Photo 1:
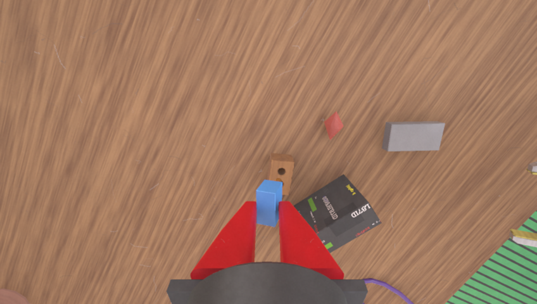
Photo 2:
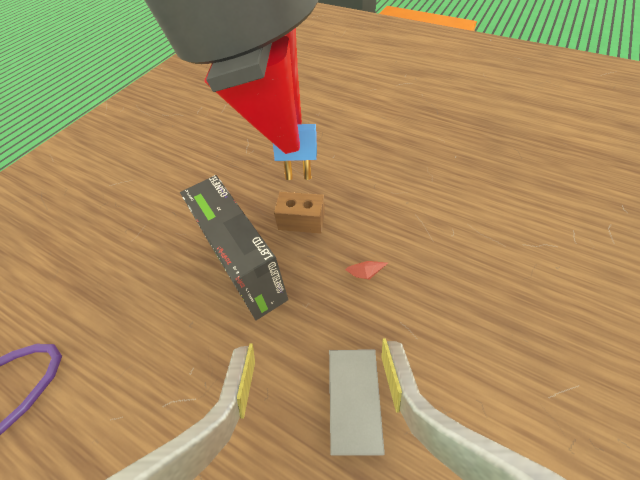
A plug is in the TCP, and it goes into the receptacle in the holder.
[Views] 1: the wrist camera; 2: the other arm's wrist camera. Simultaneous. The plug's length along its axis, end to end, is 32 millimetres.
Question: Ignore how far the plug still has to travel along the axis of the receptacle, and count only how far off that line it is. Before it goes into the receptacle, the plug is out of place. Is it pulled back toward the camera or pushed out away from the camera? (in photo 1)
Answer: Pulled back
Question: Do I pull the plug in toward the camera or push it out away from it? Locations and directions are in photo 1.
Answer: Push it out away from the camera, 2.0 mm.
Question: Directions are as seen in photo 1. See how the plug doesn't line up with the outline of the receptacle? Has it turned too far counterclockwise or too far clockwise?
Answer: counterclockwise
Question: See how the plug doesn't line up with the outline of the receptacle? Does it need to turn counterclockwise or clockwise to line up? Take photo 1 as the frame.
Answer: clockwise
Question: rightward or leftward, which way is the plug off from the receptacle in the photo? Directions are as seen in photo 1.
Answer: leftward
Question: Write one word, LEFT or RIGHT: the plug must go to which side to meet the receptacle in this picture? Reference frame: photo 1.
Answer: RIGHT
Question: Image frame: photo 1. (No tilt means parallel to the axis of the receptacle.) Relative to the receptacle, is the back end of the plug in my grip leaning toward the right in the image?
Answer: No
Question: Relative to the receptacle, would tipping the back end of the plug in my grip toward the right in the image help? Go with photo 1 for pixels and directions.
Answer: Yes
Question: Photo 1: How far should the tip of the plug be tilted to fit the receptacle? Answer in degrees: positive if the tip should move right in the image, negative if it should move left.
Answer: -20°
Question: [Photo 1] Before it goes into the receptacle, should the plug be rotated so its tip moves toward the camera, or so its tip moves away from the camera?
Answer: It should be rotated so its tip moves toward the camera.
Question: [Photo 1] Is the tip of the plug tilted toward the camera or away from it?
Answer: away
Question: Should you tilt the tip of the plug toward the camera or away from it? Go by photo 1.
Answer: toward
